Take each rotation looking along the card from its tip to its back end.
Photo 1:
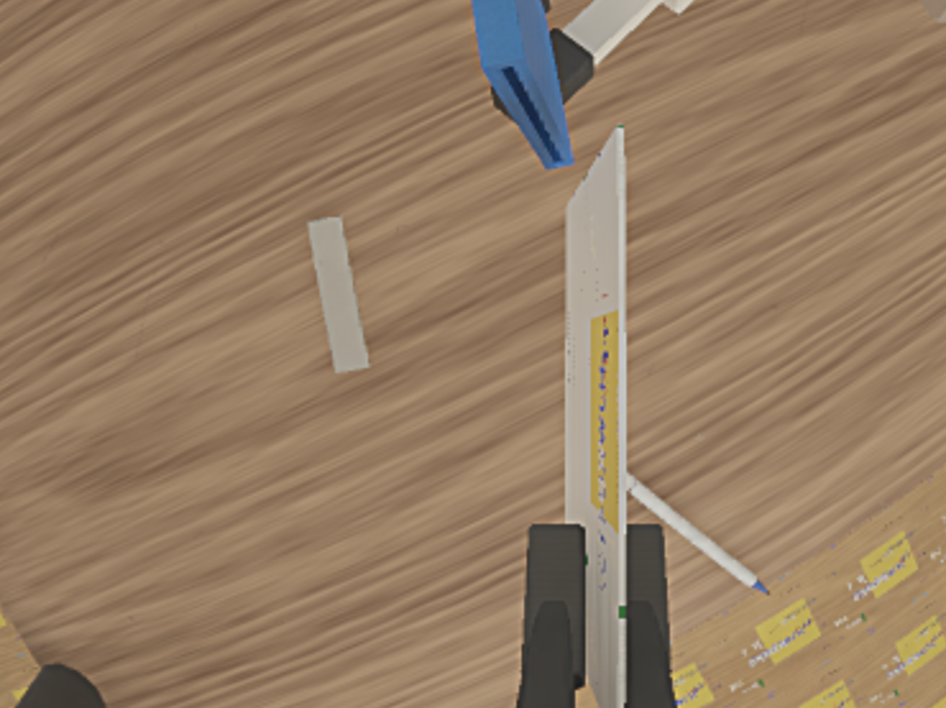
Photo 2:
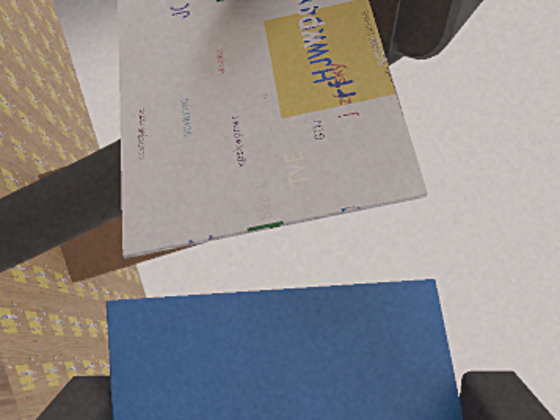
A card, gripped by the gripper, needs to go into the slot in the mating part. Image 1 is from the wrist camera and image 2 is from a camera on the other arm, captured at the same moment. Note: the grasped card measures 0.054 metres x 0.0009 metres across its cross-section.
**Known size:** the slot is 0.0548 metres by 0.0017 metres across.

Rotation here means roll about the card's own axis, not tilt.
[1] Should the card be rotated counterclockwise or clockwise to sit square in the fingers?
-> clockwise
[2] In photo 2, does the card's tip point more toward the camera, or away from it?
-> toward
